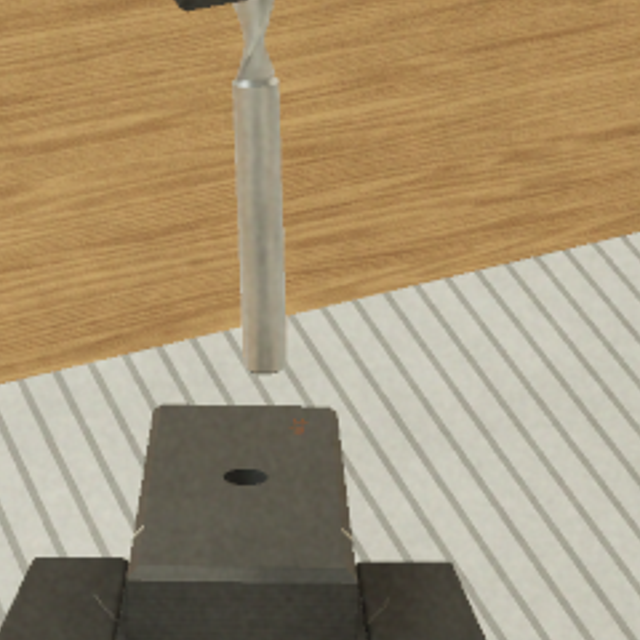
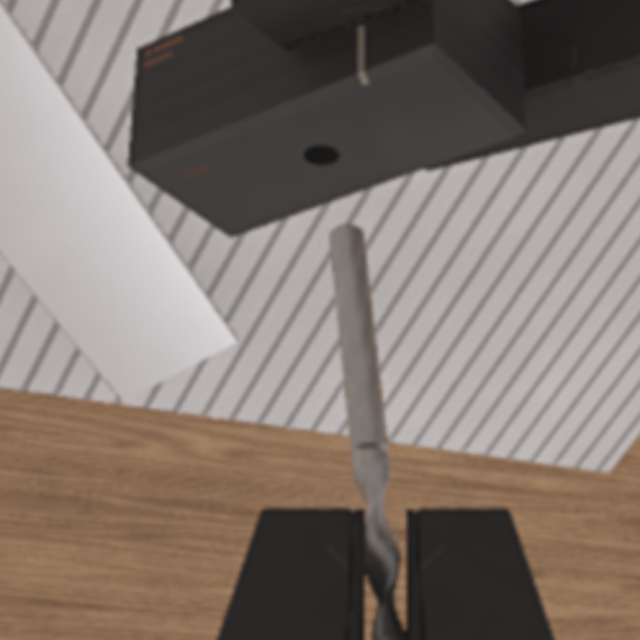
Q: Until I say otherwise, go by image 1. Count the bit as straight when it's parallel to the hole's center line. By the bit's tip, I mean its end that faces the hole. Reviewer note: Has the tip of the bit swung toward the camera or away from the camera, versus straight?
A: The tip has swung 5° away from the camera.

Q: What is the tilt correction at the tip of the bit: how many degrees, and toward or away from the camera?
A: 5° toward the camera

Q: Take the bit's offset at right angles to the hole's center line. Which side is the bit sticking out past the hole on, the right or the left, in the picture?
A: right

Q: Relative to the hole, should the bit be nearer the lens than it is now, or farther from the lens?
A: Farther

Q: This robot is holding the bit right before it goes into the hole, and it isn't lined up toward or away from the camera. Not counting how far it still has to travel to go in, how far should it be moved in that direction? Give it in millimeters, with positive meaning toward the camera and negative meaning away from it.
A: -4.2 mm

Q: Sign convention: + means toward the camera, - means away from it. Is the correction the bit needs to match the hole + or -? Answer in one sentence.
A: The correction is -.

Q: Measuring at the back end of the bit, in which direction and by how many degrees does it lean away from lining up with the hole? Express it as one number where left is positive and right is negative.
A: +3°

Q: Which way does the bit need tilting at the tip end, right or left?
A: Left

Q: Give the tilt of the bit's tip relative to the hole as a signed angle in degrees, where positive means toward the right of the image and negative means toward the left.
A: +3°
